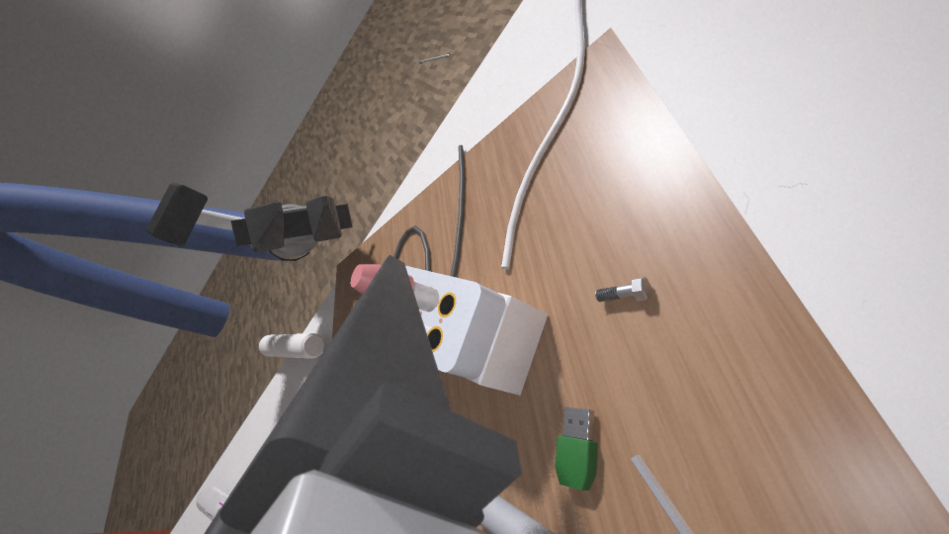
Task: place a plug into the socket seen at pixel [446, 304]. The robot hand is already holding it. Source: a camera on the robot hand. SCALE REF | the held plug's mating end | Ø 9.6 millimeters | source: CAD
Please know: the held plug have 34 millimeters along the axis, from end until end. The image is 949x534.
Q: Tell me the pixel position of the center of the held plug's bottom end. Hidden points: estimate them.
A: (434, 301)
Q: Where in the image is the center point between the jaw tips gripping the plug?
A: (384, 275)
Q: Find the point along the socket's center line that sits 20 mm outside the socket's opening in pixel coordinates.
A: (413, 291)
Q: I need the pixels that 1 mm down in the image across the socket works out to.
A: 2.2
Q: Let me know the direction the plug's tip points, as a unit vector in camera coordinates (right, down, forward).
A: [0.76, 0.31, 0.57]
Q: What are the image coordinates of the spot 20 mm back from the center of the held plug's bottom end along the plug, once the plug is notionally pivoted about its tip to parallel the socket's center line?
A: (394, 285)
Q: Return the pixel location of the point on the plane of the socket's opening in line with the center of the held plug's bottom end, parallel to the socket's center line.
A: (470, 316)
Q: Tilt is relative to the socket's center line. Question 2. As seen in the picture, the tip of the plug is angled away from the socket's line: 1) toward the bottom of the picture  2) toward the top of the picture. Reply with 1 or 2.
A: 2
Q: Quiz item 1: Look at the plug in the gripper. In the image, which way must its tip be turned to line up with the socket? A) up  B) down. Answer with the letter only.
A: B
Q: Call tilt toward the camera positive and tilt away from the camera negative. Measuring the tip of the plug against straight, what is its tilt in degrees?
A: +5°
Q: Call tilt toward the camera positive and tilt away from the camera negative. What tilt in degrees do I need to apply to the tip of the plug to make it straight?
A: -5°
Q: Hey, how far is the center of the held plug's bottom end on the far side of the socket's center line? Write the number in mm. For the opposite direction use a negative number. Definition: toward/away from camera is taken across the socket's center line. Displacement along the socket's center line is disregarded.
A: -18.2
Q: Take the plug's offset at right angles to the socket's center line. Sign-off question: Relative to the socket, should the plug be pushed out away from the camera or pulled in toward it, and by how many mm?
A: Out away from the camera, 18.2 mm
